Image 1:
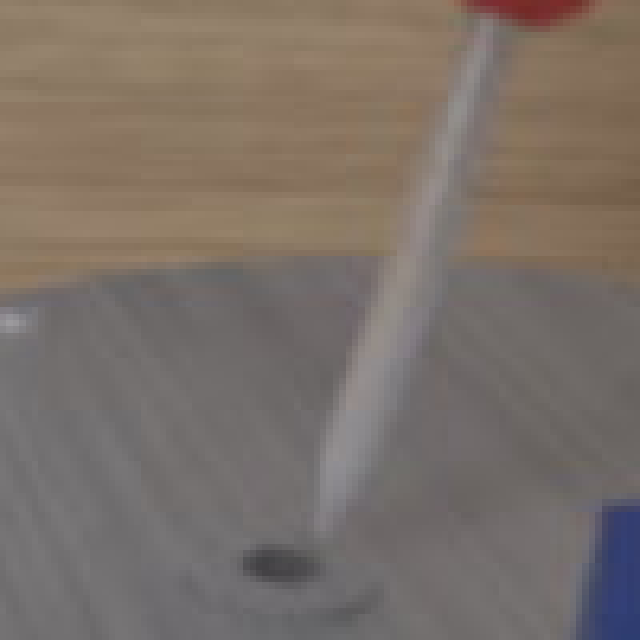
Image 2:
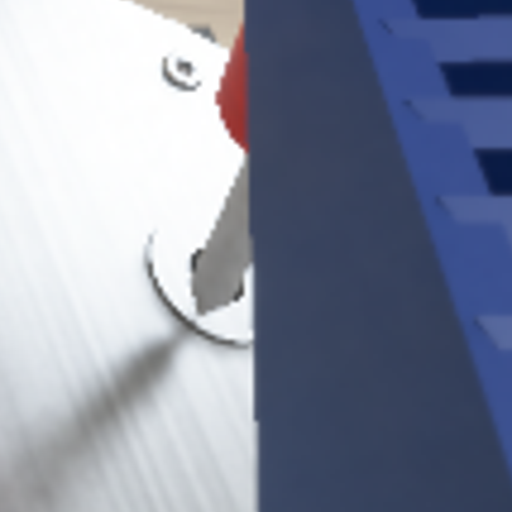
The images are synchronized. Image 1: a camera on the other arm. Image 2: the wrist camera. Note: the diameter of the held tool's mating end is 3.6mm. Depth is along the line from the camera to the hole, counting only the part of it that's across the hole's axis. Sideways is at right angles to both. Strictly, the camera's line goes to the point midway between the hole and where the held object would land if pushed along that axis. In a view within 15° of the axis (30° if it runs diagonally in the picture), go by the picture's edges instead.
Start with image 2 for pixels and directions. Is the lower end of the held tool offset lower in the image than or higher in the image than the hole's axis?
lower
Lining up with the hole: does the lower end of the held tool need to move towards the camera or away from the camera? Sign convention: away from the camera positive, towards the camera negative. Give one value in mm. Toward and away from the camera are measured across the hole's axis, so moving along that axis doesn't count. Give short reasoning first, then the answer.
Image 2: bottom at (199, 313), hole at (216, 275)
Image 1: bottom at (321, 536), hole at (281, 566)
Let g be the gap along the axis, d the offset away from image 2's camera, and s the offset downward in image 2
s ≈ 1.1 mm
In image 2 it looks -3.6 mm out along the axis: 0.62 g + 0.78 d = -3.6
In image 1 it looks 2.0 mm out along the axis: 0.91 g - 0.32 d + 0.28 s = 2.0
Solving: g = 0.2 mm, d = -4.8 mm
So: +4.8
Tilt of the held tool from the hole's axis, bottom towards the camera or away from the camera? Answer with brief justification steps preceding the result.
Bottom at (199, 313)
10 mm back along its center line: (222, 264)
If it were straight, that would be at (250, 263)
The difference has a component of 17.4 px towards the camera
At about 9.01 px/mm, that's 17.4 / 9.01 = 1.9 mm
Its top leans asin(1.9 / 10) = 11° that way, so its bottom points away from the camera
So: away
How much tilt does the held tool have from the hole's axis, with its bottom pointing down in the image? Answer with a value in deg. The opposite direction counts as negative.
+8
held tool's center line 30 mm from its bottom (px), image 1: (479, 70)
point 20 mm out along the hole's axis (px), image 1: (311, 244)
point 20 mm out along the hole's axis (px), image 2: (321, 169)
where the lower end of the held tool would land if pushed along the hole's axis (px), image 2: (198, 314)
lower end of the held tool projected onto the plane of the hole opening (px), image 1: (320, 539)
